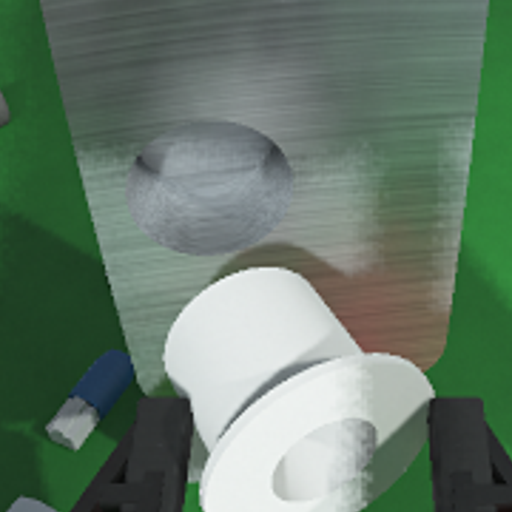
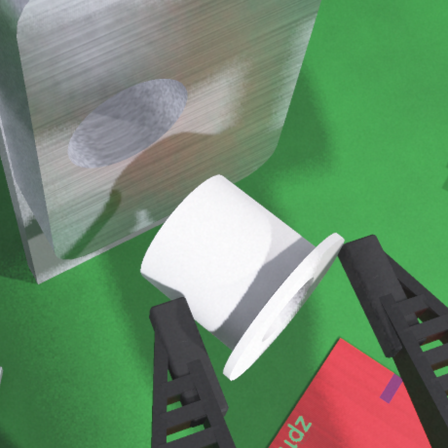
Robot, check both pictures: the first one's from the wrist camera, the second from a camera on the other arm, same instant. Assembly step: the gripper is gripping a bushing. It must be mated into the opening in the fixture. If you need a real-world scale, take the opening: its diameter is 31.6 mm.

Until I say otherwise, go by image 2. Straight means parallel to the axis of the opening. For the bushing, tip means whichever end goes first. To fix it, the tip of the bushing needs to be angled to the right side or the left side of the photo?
It needs to be angled to the right side.
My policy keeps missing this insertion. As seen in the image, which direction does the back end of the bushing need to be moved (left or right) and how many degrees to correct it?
Left, 19 degrees
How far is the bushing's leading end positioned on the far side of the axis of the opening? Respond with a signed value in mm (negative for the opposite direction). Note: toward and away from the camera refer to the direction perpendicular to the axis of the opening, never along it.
+17
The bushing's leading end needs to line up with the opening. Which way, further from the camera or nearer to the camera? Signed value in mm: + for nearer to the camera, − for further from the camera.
+17
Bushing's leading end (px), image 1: [243, 337]
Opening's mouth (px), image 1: [209, 192]
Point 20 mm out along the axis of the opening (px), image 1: [215, 261]
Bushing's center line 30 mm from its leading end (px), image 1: [320, 453]
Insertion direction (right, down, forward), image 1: [-0.16, -0.79, 0.59]
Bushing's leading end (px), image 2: [183, 226]
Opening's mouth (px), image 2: [128, 125]
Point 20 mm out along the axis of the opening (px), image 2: [170, 193]
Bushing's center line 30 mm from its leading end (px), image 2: [281, 305]
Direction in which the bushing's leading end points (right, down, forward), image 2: [-0.75, -0.60, 0.29]
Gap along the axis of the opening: 22 mm
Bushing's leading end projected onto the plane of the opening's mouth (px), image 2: [139, 155]
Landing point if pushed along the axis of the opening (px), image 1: [234, 258]
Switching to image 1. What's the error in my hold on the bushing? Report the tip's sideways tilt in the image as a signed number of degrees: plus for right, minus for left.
-19°
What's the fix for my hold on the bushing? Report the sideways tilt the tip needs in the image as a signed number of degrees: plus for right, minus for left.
19°
